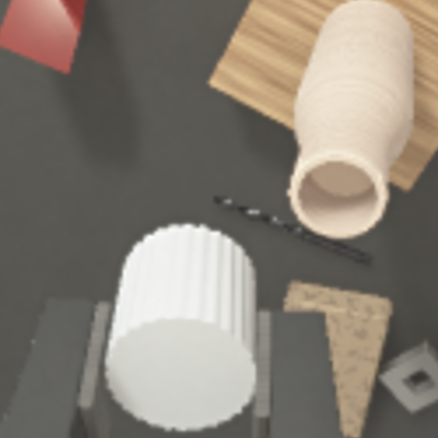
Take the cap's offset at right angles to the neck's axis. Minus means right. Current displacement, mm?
20.6 mm
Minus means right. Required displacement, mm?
-20.6 mm
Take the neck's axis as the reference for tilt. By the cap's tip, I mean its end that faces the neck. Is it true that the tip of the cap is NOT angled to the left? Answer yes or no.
no
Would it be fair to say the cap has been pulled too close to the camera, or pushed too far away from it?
pushed
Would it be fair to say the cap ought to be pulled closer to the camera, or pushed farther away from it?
pulled
